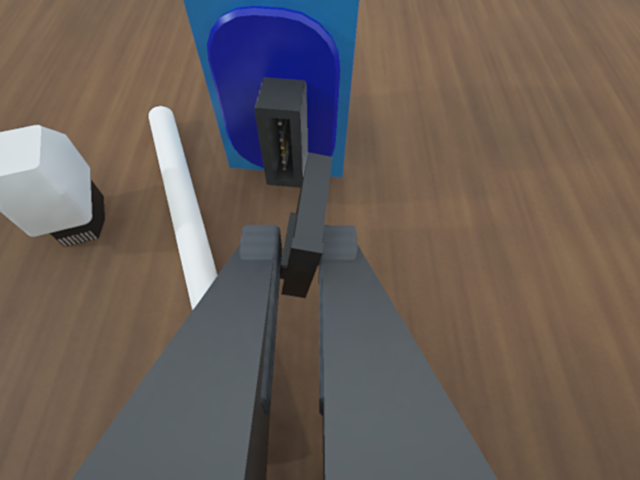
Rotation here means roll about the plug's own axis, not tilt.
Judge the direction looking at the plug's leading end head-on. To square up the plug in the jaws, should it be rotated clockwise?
Yes

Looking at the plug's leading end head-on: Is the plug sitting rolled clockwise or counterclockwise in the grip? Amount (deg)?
Counterclockwise, 9 degrees

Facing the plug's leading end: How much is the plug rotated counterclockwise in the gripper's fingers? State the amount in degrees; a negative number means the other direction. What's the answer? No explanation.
9
